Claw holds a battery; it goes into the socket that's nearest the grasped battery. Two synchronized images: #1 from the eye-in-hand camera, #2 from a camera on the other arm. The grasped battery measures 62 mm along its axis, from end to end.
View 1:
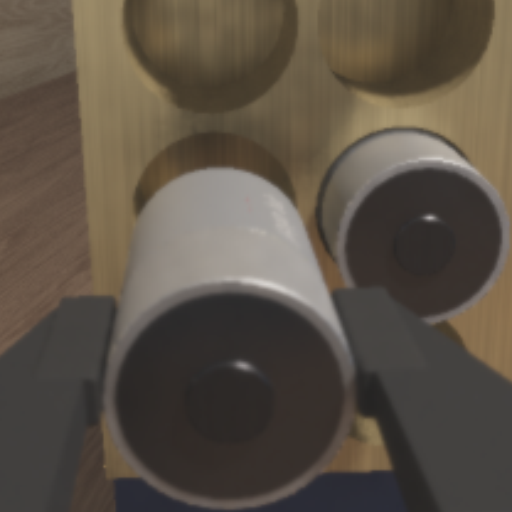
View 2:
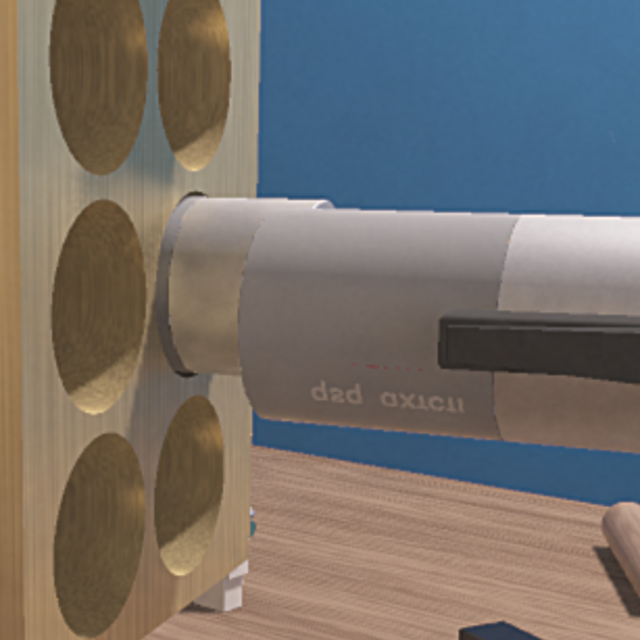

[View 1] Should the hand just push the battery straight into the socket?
Yes. It's lined up and straight, so push it straight in.
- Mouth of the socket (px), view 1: [214, 214]
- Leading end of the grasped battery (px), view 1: [218, 255]
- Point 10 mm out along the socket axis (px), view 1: [215, 227]
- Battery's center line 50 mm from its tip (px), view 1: [227, 365]
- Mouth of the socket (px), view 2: [102, 307]
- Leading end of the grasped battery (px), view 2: [273, 314]
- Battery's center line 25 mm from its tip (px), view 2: [431, 323]
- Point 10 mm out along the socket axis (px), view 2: [157, 310]
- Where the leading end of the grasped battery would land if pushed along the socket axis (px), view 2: [102, 303]
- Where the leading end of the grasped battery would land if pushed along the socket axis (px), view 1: [215, 212]
